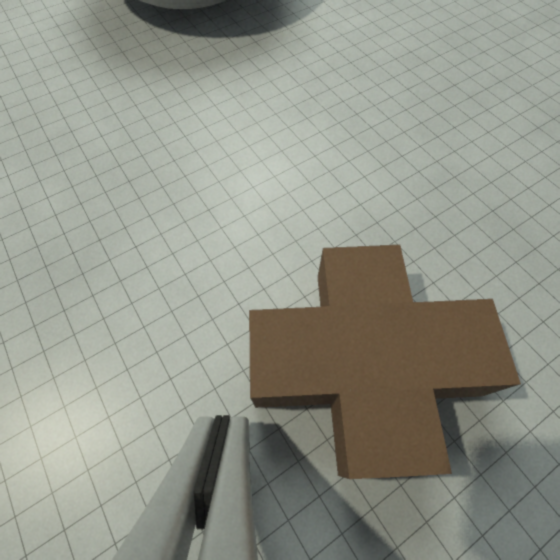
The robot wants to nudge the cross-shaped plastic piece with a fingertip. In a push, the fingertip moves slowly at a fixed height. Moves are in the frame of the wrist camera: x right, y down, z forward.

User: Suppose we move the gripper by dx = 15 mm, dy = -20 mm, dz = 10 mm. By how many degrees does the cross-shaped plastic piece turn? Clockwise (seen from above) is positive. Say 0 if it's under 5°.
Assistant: 20
